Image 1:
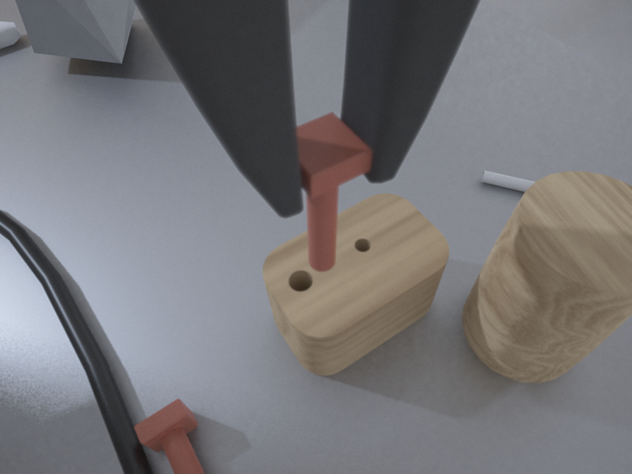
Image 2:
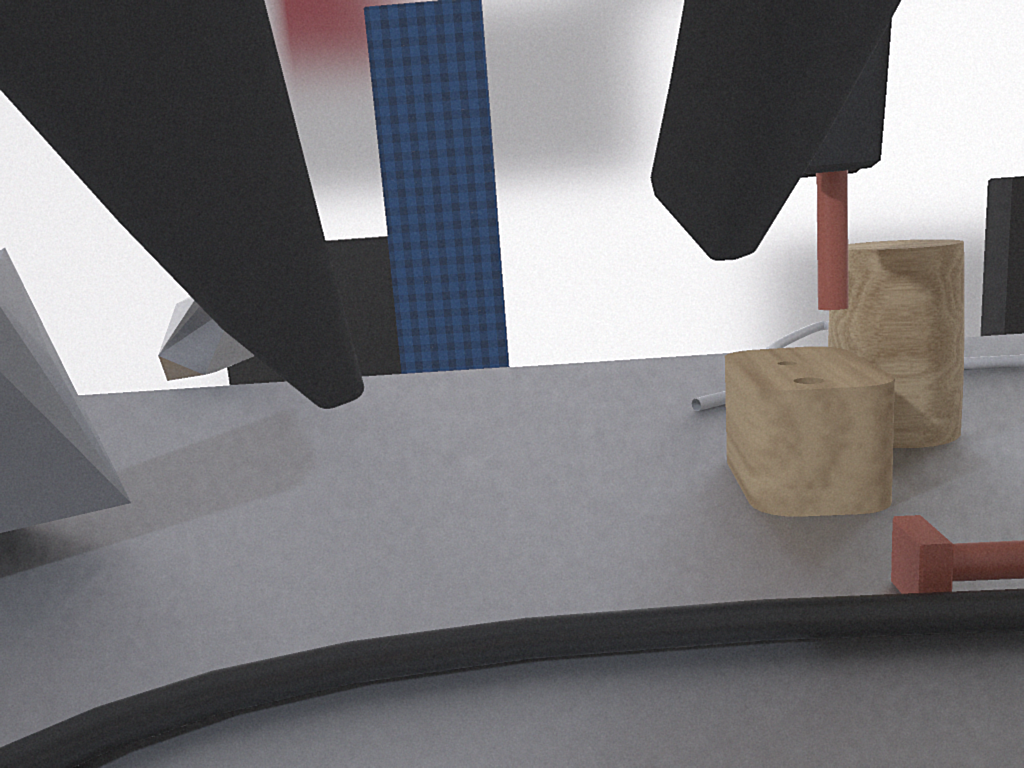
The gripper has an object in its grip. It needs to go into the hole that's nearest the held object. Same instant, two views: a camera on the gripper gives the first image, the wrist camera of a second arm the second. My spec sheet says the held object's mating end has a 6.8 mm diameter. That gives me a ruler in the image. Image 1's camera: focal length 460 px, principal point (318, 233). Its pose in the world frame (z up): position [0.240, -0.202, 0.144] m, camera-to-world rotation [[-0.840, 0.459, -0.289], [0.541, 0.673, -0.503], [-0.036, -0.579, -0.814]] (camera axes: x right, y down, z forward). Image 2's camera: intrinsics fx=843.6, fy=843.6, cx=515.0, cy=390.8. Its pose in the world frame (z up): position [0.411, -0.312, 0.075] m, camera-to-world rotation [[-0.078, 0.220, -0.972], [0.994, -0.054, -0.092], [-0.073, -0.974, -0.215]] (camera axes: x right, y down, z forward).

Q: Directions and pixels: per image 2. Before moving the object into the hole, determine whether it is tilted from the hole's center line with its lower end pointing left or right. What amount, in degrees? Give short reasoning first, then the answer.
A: Lower end at (833, 308)
30 mm back along its center line: (831, 177)
If it were straight, that would be at (834, 176)
The difference has a component of 2.3 px left
At about 4.72 px/mm, that's 2.3 / 4.72 = 0.5 mm
Its rear end leans asin(0.5 / 30) = 1° that way, so its lower end points right
Answer: right, 1°
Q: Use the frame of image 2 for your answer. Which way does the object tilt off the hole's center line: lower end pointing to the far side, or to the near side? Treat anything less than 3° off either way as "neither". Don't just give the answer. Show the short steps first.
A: If it were straight, the object would be seen about 82° from end-on
It's seen about 84° from end-on
Its rear end leans 84 - 82 = 2° to the far side, so its lower end points to the near side
Answer: neither
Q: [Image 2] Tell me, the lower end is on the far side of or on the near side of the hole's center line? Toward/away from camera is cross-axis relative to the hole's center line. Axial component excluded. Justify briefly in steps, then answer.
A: Image 2: lower end at (833, 308), hole at (808, 380)
Image 1: lower end at (322, 260), hole at (300, 280)
Let g be the gap along the axis, d the offset away from image 2's camera, and s the offset to the right in image 2
s ≈ 5.3 mm
In image 2 it looks 16.8 mm out along the axis: 0.98 g + 0.22 d = 16.8
In image 1 it looks 6.0 mm across the axis (right is positive): 0.99 d + 0.17 s = 6.0
Solving: g = 16.0 mm, d = 5.2 mm
Answer: far side
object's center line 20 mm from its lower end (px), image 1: (322, 208)
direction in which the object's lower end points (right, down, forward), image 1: [0.00, 0.60, 0.80]
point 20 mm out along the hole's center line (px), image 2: (809, 295)
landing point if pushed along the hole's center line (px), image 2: (832, 376)
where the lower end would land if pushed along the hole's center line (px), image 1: (323, 291)
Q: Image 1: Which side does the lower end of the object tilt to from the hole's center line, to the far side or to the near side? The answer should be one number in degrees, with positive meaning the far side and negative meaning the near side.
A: -1
